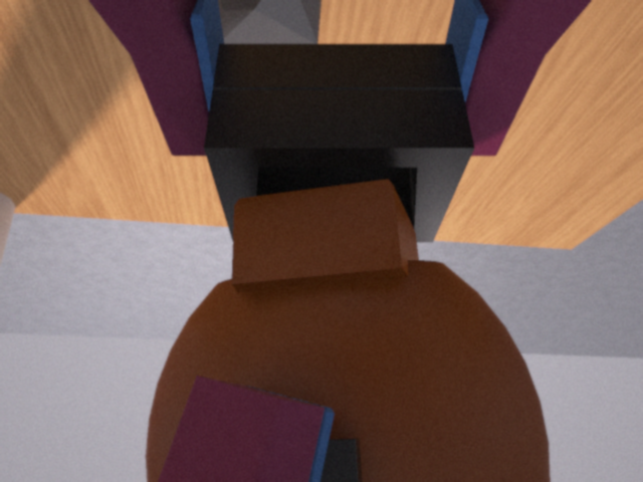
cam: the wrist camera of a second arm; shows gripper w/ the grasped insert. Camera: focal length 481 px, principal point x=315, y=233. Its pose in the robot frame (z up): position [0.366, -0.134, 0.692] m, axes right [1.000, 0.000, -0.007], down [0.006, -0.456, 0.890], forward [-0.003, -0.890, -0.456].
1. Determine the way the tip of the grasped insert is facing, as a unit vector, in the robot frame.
[-0.04, 0.07, -1.00]
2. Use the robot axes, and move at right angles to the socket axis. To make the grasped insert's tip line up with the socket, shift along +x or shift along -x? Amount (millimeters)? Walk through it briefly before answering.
Move right ≈ 2.3 mm, along [1.00, 0.03, -0.01]
Move to the far side ≈ 1.3 mm, along [0.04, -1.00, 0.05]
x: 2.3 × 1.0 + 1.3 × 0.04 = 2.4 mm
Answer: 2.4 mm +x
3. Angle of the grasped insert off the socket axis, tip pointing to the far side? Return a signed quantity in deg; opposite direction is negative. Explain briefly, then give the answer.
If it were straight, the grasped insert would be seen about 58° from end-on
It's seen about 65° from end-on
Its rear end leans 65 - 58 = 7° to the far side, so its tip points to the near side
Answer: -7
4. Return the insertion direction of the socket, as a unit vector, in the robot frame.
[-0.01, -0.05, -1.00]
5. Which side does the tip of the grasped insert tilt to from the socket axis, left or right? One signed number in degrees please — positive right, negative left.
-2
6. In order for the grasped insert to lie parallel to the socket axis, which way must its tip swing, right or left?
right
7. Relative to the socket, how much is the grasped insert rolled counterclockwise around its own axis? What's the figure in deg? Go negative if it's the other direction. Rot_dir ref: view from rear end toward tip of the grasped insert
+12
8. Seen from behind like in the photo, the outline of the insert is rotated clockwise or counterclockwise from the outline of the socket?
counterclockwise
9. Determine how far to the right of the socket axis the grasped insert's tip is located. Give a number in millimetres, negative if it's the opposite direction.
-2.3
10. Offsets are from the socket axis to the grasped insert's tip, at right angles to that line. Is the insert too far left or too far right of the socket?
left
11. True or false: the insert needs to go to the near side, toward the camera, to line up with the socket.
False
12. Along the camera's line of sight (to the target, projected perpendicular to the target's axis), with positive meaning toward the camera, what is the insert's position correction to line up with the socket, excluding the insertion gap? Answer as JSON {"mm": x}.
{"mm": -1.3}
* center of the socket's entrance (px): x=335, y=202
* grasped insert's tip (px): x=323, y=213
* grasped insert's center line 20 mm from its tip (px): x=328, y=329
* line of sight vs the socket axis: 56 deg
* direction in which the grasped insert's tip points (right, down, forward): [-0.03, -0.92, 0.39]
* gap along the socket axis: 3.2 mm
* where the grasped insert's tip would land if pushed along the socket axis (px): x=322, y=198
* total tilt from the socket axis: 7 deg
